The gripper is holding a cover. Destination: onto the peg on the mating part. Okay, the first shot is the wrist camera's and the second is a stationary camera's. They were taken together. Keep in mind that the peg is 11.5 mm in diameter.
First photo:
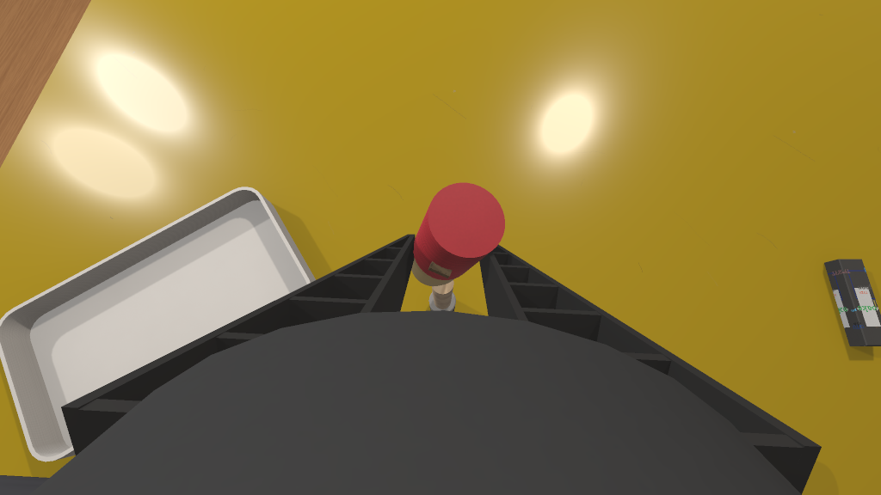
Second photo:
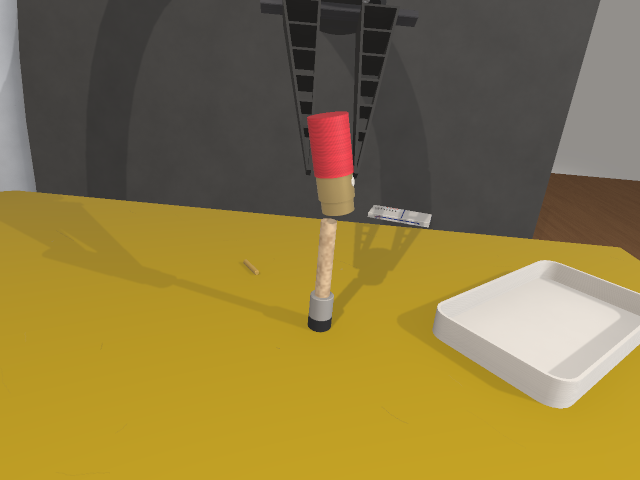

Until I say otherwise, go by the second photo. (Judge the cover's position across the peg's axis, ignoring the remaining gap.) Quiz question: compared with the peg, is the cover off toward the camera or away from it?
Toward it
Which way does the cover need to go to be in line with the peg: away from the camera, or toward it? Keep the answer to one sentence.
It needs to go away from the camera.
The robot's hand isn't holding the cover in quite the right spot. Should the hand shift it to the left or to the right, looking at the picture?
It should shift it to the left.
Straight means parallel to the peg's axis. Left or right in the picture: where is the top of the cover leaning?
Left
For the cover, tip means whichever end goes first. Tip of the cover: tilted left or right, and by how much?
Right by 11.5°
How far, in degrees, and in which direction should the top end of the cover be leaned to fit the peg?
11.5° to the right
